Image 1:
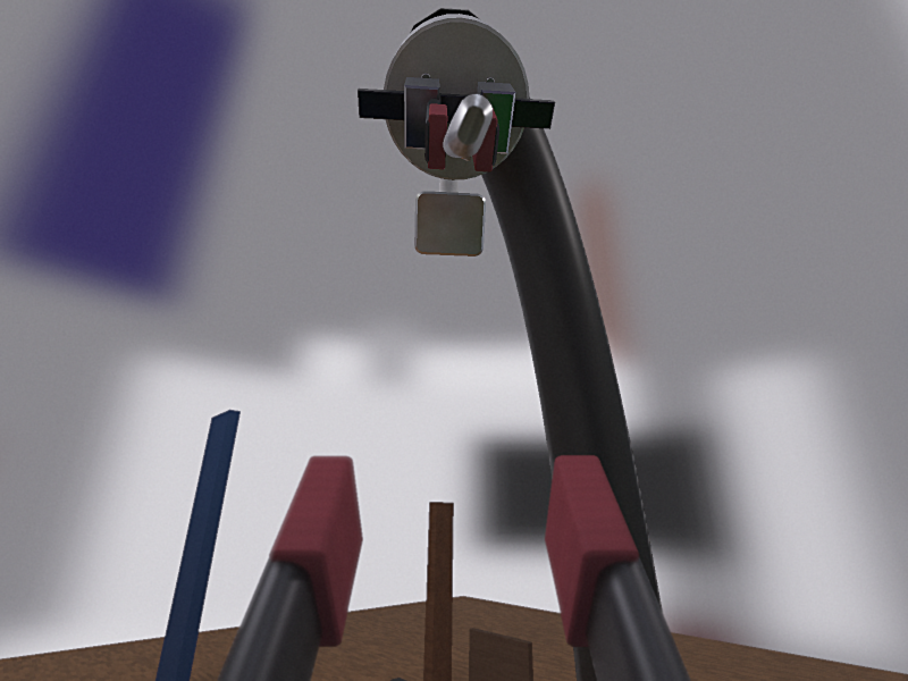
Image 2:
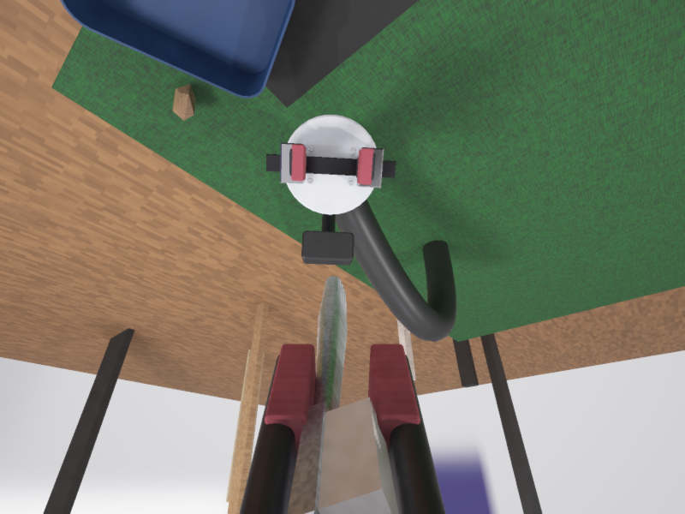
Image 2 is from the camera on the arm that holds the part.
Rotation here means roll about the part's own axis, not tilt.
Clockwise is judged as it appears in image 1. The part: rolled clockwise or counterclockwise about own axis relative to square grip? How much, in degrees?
Clockwise, 21°

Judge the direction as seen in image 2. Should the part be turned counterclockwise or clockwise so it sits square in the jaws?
Clockwise
